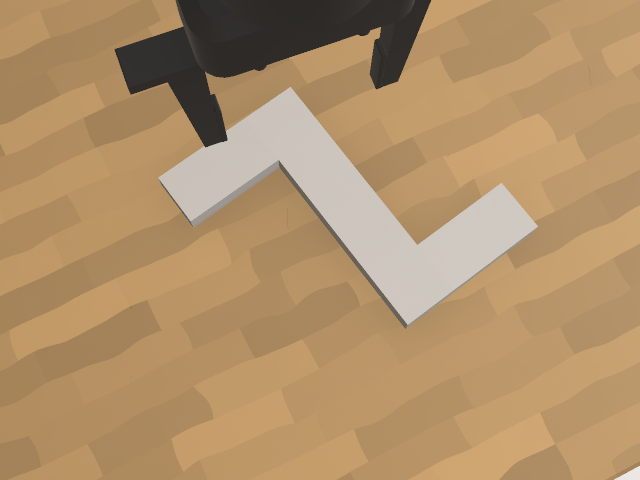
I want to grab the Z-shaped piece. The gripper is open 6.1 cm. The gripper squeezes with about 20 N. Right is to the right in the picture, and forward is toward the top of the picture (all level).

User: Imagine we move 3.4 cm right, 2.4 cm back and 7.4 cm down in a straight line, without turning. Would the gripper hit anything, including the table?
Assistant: No.
